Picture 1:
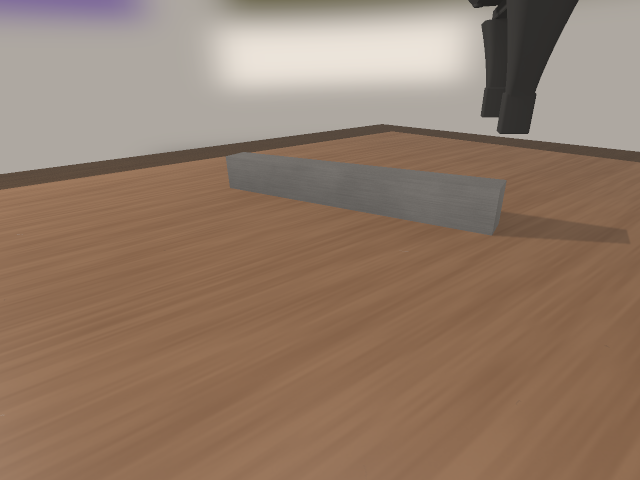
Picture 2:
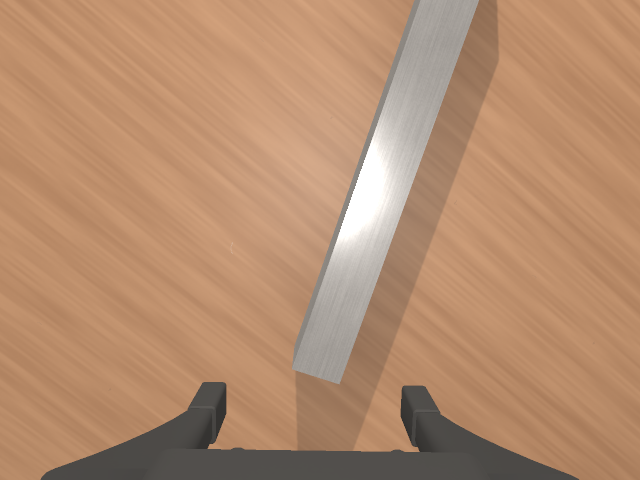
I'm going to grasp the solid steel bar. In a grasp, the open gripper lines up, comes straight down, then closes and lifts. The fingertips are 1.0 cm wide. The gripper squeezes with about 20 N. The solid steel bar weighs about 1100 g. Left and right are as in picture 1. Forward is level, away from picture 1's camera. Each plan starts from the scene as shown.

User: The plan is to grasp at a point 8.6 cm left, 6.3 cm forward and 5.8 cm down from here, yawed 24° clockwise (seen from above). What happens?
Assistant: It's held firmly, and lifts cleanly.

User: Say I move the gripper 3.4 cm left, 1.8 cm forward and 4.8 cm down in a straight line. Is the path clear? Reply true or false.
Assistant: true

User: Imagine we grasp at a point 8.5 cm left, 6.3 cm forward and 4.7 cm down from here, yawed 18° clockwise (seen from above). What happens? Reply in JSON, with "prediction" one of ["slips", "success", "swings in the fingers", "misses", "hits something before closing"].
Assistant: {"prediction": "success"}

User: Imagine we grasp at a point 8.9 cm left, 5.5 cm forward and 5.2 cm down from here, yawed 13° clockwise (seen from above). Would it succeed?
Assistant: Yes

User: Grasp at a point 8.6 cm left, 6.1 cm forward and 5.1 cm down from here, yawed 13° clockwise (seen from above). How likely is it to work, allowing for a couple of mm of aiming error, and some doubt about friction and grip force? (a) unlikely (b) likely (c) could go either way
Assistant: b

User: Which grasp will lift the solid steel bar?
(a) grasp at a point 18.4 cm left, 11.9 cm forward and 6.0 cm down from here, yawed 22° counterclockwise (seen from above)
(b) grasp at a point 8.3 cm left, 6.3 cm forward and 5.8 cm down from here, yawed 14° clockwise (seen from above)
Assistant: (b)
